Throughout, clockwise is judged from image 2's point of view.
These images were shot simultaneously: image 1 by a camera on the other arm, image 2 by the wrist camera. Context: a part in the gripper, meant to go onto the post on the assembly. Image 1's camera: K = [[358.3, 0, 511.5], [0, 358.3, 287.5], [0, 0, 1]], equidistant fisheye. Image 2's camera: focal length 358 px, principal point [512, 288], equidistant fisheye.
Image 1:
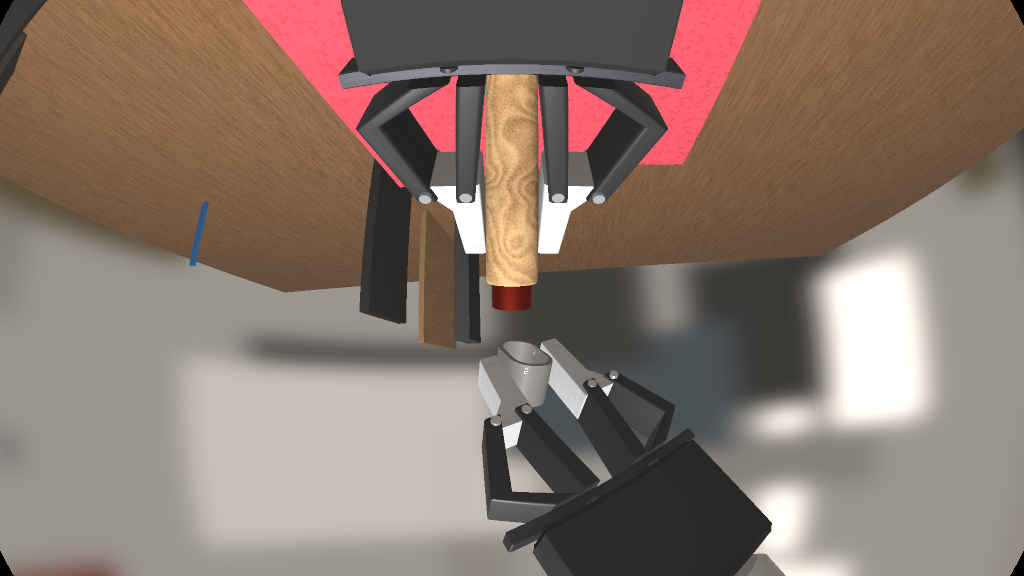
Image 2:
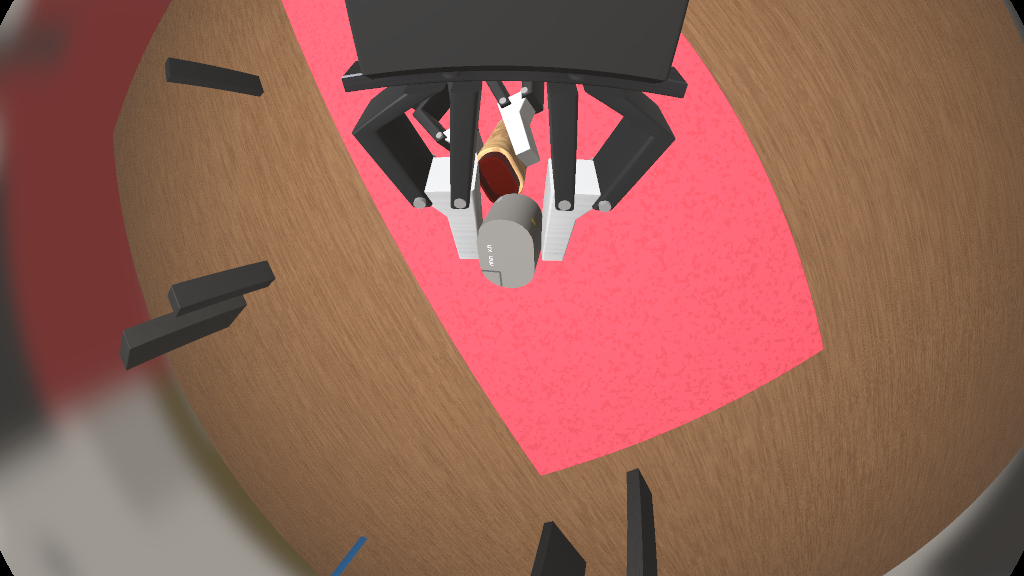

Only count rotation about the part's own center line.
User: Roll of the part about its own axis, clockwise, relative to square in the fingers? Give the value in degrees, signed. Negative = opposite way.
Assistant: -5
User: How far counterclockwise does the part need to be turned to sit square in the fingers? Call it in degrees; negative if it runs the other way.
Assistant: -5
